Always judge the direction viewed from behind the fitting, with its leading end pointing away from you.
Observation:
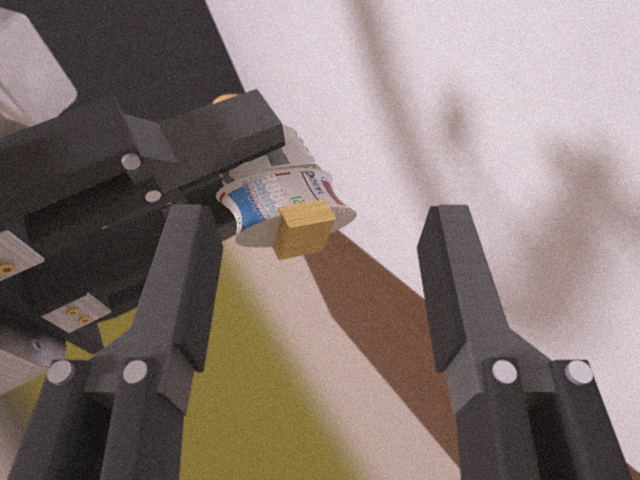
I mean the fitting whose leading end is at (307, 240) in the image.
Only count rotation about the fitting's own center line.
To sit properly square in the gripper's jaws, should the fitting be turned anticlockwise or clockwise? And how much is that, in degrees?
Clockwise, 20 degrees

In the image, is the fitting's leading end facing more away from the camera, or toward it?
Toward

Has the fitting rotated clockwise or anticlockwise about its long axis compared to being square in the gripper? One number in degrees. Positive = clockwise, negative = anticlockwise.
-20
